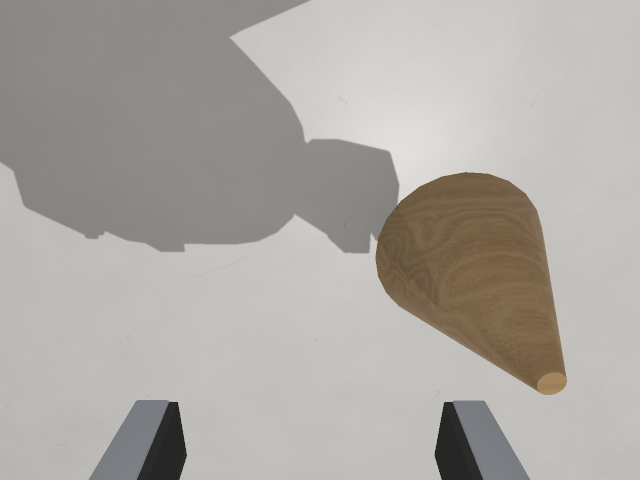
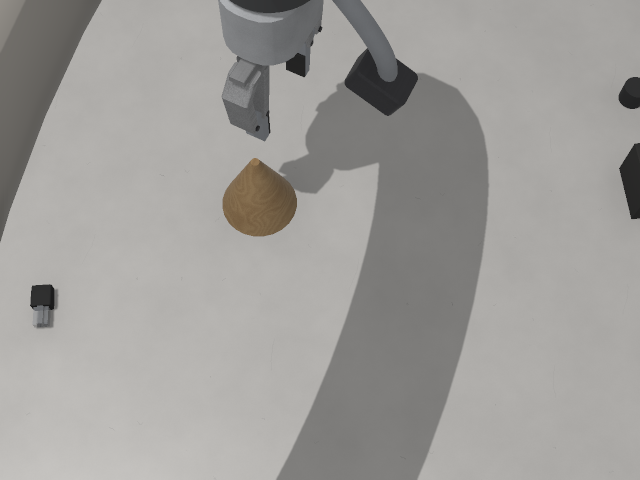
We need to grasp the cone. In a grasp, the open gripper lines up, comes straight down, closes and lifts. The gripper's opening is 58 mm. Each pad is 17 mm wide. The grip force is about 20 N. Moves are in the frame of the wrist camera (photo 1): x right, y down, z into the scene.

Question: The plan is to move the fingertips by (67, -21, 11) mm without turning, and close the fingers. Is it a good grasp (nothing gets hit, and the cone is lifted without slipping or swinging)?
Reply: Yes

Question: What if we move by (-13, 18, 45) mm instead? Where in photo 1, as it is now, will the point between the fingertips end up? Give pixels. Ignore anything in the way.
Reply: (276, 421)
